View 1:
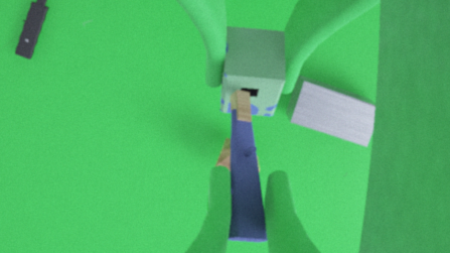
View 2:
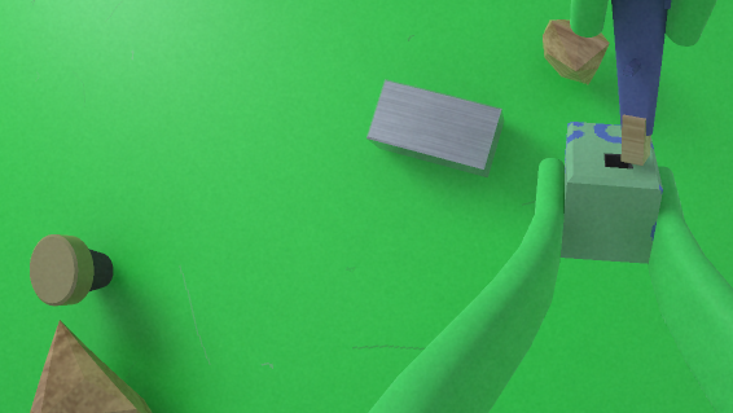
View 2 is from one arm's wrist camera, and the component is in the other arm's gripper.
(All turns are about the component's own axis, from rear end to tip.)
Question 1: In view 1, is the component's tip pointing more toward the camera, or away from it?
Away
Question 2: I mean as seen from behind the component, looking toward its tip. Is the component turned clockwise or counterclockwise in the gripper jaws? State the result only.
Clockwise
